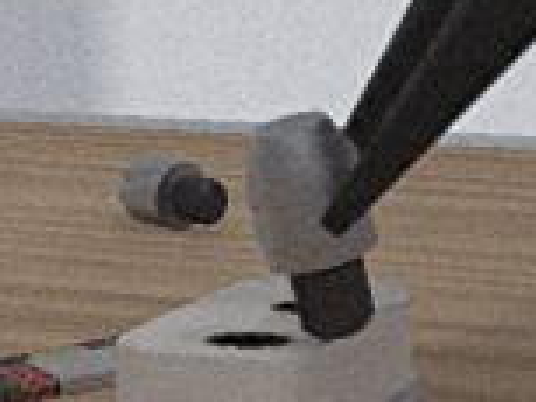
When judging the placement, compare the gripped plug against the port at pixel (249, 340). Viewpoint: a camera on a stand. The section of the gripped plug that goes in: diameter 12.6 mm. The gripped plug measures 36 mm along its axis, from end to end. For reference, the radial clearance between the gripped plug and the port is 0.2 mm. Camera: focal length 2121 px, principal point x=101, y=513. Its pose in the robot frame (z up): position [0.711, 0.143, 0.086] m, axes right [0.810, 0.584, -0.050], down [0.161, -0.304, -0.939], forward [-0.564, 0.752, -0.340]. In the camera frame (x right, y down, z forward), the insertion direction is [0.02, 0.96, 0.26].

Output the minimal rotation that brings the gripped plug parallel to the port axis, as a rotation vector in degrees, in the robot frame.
[-15, 7, -1]

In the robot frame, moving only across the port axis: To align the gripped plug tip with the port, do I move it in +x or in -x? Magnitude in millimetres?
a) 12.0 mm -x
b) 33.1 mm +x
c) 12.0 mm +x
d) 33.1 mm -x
a

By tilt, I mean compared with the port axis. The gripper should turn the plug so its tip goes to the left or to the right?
So the tip goes to the left.

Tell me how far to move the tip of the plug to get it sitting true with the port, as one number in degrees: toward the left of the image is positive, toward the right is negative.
14°

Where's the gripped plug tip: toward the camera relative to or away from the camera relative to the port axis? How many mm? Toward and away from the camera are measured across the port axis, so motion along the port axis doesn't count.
Unclear from this view: somewhere between 7.0 mm toward and 6.0 mm away. I'd look again from closer, or from another side.

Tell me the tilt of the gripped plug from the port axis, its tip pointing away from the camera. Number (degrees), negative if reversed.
+10

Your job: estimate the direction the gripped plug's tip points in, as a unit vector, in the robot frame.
[0.14, 0.18, -0.97]
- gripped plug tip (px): x=341, y=329
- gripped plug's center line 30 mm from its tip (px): x=298, y=158
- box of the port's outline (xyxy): [210, 333, 288, 347]
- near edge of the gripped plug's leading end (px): x=342, y=338
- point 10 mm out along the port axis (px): x=249, y=280
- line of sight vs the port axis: 79°
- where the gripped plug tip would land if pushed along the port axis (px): x=340, y=338
